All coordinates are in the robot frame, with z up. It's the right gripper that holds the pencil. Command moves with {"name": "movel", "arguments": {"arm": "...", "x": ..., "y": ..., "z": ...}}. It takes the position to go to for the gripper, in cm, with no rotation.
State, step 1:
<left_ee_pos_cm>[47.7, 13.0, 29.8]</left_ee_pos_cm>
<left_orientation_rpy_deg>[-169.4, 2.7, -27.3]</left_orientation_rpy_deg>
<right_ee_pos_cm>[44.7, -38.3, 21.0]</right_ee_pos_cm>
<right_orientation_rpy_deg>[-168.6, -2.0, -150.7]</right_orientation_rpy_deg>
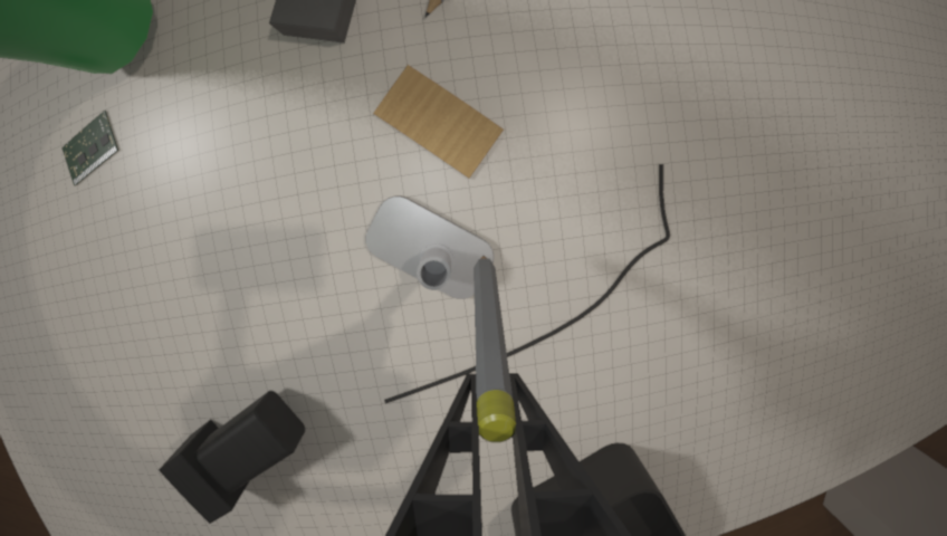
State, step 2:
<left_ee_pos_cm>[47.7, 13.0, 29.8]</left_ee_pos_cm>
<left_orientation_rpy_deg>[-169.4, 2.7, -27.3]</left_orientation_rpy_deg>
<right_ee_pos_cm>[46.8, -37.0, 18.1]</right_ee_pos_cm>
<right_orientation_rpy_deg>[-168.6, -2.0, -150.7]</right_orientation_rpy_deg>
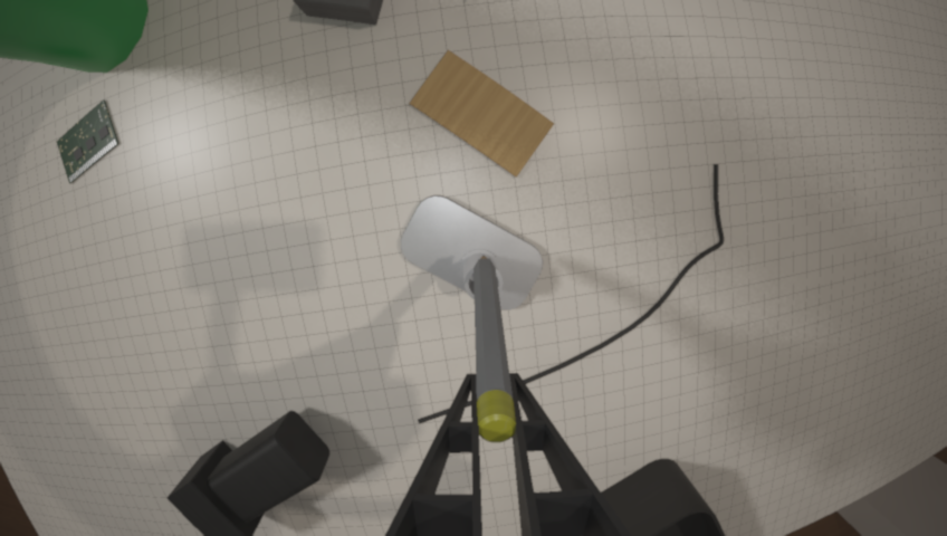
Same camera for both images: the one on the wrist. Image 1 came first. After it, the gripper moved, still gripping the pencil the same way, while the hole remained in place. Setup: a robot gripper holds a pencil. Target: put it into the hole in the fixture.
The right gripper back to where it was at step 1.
{"name": "movel", "arguments": {"arm": "right", "x": 44.7, "y": -38.3, "z": 21.0}}
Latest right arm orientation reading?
[-168.6, -2.0, -150.7]
